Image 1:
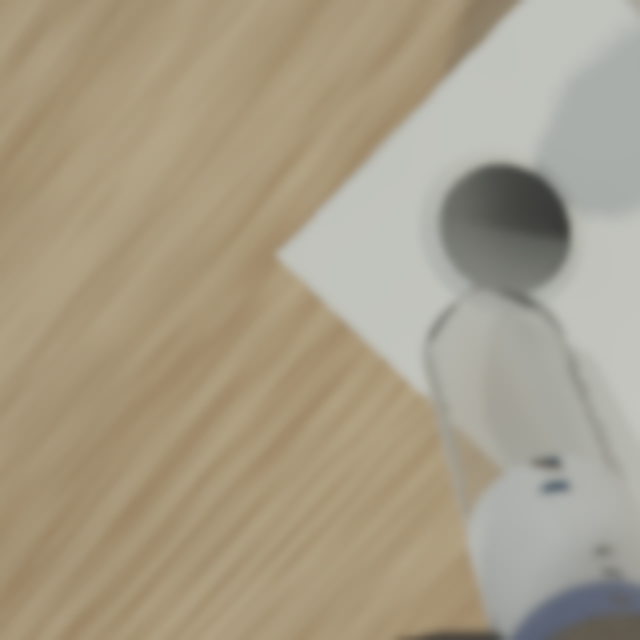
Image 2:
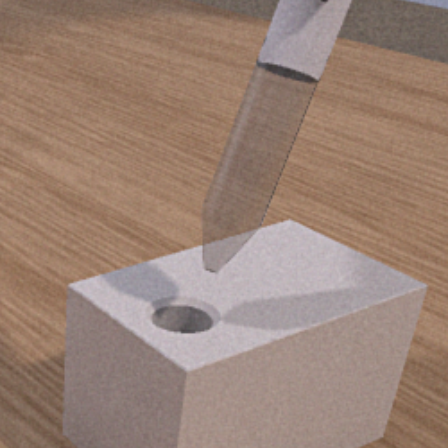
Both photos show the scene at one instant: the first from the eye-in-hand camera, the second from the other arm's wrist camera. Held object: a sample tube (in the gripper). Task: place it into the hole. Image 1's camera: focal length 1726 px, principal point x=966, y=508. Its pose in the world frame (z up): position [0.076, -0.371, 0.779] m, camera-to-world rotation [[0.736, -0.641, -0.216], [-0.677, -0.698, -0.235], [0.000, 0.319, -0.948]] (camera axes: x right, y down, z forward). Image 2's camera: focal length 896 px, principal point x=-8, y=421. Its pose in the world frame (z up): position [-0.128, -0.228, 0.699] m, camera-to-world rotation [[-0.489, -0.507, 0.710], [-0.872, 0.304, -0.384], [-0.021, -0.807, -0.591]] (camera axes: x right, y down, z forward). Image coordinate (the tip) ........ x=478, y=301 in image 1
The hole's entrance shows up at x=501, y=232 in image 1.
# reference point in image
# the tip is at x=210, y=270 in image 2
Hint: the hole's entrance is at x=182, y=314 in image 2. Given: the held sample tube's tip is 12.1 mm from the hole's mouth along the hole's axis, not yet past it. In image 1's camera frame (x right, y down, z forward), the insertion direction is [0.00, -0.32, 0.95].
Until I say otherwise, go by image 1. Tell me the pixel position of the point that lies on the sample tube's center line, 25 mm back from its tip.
x=516, y=415

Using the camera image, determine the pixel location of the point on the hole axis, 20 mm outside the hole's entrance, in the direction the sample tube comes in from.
x=449, y=266

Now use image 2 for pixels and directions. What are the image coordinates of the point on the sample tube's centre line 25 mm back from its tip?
x=251, y=164

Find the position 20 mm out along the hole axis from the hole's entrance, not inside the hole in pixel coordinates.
x=191, y=237

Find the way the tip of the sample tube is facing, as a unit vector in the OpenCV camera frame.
[-0.30, 0.91, 0.30]

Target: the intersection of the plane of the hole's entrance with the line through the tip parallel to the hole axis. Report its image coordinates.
x=204, y=315

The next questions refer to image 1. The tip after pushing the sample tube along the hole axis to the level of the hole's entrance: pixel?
x=507, y=278

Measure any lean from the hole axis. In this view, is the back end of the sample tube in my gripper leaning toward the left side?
No

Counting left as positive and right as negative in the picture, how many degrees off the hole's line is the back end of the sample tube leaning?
-21°

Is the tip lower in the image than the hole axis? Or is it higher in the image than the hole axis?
lower

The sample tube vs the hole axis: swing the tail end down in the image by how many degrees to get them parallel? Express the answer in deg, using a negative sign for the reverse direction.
-14

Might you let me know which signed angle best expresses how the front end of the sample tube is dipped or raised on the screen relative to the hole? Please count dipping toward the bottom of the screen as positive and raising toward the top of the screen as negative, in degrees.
-14°

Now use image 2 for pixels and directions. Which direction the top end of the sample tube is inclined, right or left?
It is inclined to the right.

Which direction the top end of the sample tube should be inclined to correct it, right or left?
It should be inclined to the left.

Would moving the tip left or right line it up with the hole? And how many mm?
5.1 mm left

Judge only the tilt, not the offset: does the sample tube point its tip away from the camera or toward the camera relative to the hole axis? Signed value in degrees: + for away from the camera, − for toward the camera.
-22
